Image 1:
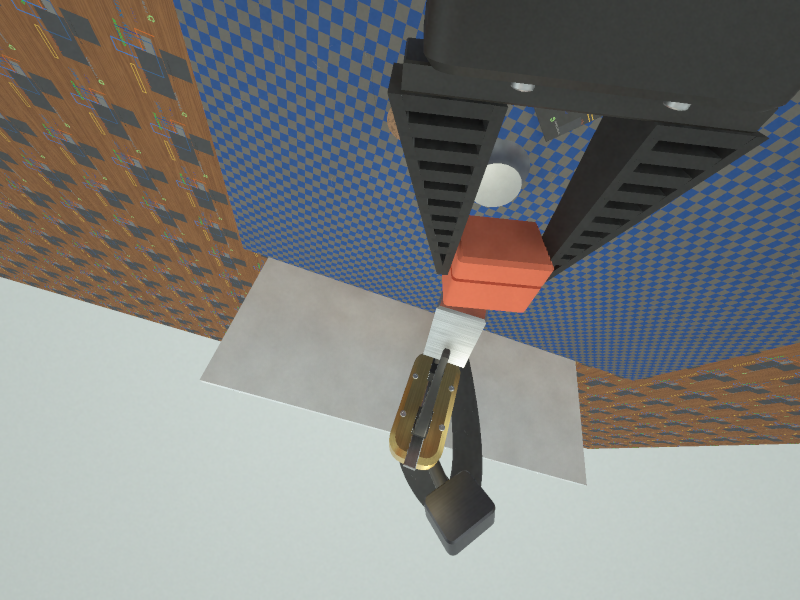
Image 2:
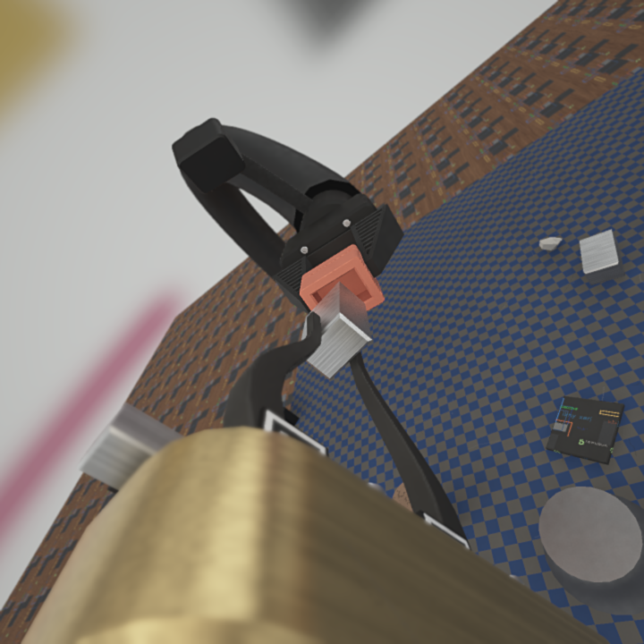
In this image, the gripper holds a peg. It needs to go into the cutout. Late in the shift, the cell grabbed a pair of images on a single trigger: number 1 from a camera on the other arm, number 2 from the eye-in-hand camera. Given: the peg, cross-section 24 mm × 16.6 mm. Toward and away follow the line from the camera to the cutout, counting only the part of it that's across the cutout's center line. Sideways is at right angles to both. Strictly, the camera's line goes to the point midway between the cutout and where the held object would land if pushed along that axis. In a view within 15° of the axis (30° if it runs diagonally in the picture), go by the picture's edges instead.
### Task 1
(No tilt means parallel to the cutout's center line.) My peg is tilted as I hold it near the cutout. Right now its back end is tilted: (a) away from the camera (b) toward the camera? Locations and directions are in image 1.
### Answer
b
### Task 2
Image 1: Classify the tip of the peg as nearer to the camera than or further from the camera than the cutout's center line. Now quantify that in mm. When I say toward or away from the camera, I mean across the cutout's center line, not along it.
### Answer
2.1 mm nearer
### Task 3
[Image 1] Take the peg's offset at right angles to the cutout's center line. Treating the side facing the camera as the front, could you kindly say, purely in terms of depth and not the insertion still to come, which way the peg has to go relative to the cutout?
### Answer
Toward the back
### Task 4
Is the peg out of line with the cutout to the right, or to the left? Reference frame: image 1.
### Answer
left
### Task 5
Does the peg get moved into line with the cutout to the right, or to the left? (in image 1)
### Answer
right
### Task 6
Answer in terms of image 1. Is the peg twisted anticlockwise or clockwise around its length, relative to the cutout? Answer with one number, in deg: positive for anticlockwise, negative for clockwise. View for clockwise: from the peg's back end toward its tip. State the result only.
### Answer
16
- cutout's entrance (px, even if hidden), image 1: [480, 285]
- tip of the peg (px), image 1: [464, 302]
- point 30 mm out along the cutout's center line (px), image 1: [463, 321]
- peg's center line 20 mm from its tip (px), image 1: [455, 326]
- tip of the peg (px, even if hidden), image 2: [335, 309]
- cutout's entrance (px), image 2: [342, 296]
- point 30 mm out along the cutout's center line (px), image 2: [345, 320]
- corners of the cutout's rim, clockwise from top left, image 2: [312, 295], [354, 269], [372, 297], [330, 321]
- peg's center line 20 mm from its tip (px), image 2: [335, 325]
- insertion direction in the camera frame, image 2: [0.00, -0.41, 0.91]
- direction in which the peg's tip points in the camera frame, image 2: [0.04, -0.37, 0.93]
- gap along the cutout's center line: 12.6 mm
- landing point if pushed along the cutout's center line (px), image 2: [334, 299]
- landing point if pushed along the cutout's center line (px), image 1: [471, 285]
